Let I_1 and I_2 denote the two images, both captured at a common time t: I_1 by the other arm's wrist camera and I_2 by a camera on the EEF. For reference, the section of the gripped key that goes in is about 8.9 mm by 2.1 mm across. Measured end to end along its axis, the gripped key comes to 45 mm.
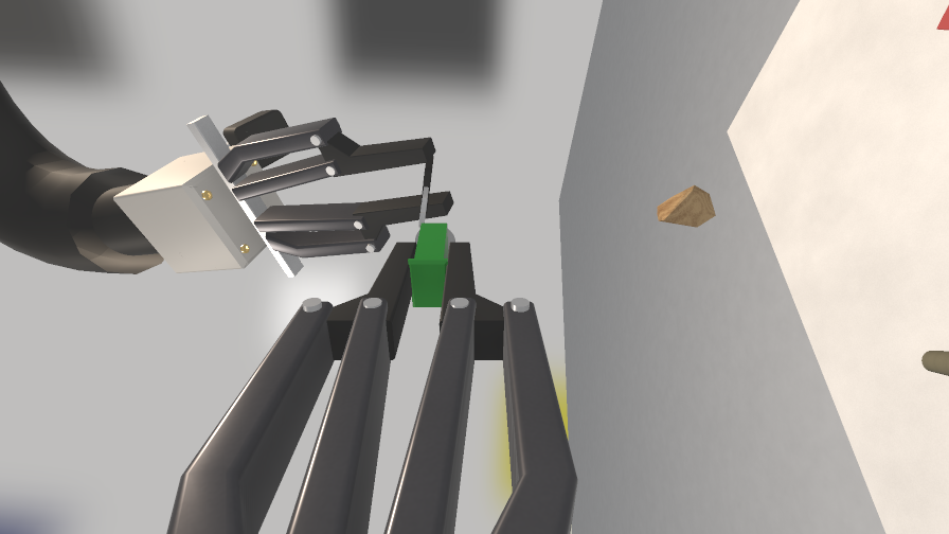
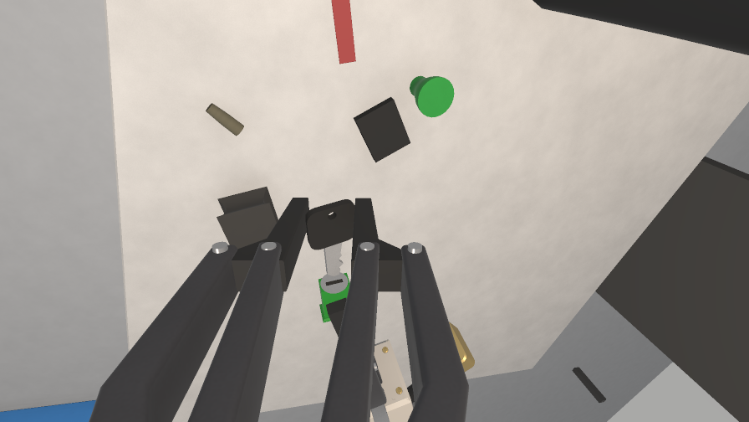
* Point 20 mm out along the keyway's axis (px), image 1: [438, 215]
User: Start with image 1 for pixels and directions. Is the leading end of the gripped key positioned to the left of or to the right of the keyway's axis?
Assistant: Left
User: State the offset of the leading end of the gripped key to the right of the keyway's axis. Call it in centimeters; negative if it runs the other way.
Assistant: -0.63
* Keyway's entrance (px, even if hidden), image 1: [435, 242]
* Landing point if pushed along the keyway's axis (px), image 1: [418, 241]
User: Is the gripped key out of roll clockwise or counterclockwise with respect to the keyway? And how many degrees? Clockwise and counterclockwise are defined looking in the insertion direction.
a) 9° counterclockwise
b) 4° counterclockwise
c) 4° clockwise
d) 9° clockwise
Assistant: a
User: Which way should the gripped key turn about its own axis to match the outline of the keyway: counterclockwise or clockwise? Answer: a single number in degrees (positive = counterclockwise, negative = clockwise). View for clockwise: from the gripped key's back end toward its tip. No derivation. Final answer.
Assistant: -9
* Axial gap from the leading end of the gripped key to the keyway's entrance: 1.42 cm
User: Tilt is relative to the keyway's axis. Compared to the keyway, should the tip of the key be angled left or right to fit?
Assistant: Left.
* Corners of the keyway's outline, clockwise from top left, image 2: [325, 282], [342, 278], [343, 282], [326, 286]
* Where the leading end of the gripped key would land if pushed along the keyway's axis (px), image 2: [337, 291]
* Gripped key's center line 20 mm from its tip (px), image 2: [333, 246]
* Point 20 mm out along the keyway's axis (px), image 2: [331, 257]
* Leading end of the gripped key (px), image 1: [421, 221]
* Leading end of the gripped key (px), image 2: [335, 273]
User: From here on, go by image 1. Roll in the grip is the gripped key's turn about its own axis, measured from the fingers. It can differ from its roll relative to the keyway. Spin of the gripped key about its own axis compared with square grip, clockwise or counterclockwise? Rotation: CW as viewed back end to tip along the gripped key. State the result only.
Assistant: Counterclockwise
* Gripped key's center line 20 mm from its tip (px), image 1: [425, 198]
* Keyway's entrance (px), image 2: [334, 282]
